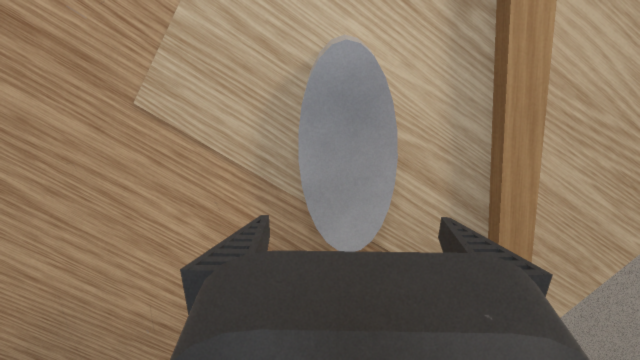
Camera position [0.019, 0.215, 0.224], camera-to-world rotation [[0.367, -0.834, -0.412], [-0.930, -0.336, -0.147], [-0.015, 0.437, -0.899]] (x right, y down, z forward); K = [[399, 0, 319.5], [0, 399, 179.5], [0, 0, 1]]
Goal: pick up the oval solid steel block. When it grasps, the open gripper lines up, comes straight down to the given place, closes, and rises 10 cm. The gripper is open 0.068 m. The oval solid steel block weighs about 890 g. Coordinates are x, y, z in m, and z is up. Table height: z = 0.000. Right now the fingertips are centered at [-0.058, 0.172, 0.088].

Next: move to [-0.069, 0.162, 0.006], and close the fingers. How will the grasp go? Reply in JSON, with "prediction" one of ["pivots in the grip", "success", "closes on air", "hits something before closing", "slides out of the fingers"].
{"prediction": "success"}

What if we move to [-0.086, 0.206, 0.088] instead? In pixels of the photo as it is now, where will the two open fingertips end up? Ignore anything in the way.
[171, 251] and [334, 253]

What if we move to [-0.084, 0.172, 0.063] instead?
[259, 240] and [399, 241]
